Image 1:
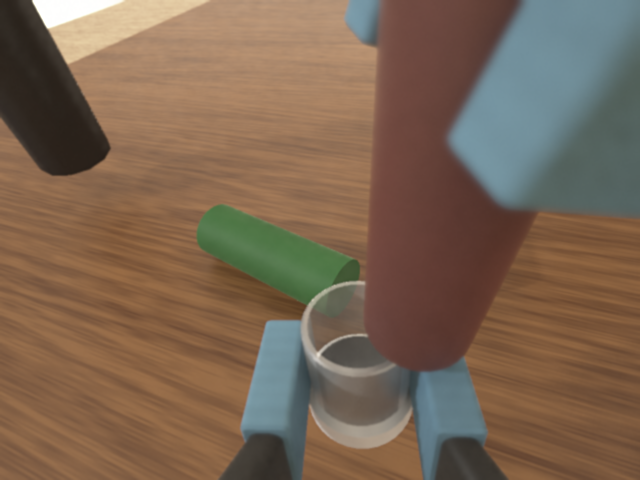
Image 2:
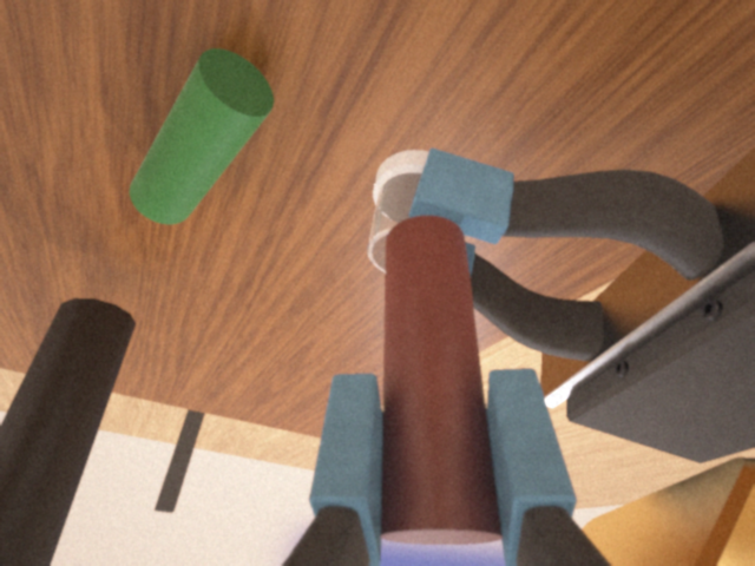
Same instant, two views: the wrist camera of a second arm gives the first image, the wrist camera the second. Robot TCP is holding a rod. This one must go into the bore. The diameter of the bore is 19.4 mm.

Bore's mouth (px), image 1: (357, 322)
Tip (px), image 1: (417, 319)
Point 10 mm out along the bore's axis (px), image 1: (355, 287)
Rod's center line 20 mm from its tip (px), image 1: (436, 245)
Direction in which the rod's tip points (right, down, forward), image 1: [0.05, 0.68, 0.73]
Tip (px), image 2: (424, 243)
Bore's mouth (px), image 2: (407, 256)
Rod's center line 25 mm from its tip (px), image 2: (429, 334)
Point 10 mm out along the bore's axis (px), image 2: (404, 286)
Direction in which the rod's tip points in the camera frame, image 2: [0.02, -0.80, 0.59]
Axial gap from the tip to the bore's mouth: 3.6 mm
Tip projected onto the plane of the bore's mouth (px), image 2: (426, 232)
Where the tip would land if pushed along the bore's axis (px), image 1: (415, 331)
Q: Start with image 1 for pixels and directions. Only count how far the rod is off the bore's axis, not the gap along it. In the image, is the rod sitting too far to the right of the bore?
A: Yes
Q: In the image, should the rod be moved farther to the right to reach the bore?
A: No
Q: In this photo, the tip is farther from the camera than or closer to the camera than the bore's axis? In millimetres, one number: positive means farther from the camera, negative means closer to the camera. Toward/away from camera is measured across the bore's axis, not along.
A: -1.1
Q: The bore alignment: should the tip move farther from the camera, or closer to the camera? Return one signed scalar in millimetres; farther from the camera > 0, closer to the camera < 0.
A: 1.1
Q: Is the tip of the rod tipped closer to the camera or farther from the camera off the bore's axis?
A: Farther
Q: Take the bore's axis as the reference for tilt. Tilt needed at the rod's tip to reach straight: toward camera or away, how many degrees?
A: Toward, 6°
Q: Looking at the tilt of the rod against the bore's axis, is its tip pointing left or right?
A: Left
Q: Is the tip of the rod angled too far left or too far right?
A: Too far left
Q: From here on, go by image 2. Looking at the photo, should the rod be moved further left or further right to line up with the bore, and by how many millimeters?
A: Further left, 3.9 mm
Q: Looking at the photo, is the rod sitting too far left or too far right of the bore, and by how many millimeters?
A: Too far right, 3.9 mm
